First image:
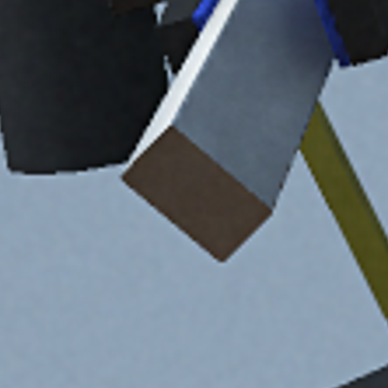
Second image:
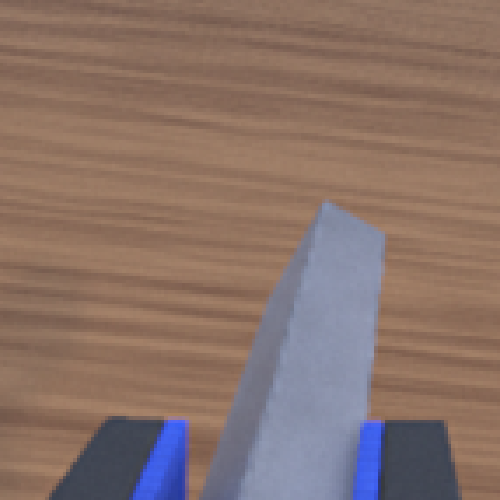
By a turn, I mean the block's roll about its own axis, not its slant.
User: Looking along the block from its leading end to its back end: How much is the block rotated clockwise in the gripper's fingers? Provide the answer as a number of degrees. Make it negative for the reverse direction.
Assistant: -29
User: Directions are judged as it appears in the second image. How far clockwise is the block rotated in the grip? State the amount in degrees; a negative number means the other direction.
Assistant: 29
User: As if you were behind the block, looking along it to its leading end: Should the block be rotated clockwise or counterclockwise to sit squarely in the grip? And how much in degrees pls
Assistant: Counterclockwise, 29°
